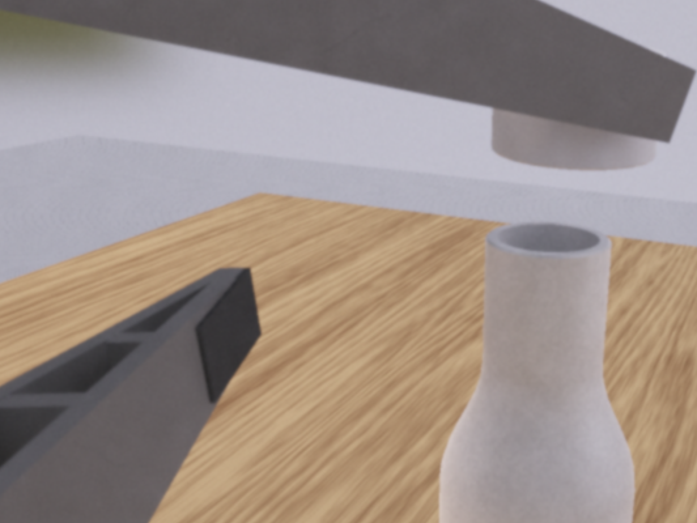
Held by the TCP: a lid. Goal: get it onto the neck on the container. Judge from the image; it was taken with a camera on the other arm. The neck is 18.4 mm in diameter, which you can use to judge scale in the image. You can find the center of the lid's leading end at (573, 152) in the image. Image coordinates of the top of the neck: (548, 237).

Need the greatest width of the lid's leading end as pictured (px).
164

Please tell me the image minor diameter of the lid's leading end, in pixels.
34

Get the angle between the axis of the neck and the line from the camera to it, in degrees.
74

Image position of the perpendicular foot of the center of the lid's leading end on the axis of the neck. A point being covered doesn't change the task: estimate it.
(552, 153)

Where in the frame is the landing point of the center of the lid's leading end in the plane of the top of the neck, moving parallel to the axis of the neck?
(568, 234)

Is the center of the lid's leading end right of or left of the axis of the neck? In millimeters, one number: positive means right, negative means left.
3

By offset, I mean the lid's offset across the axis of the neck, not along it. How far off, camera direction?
2 mm too far from the camera.

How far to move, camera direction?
2 mm toward the camera.

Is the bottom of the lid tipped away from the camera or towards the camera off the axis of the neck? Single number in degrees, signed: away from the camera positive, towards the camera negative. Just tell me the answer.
1
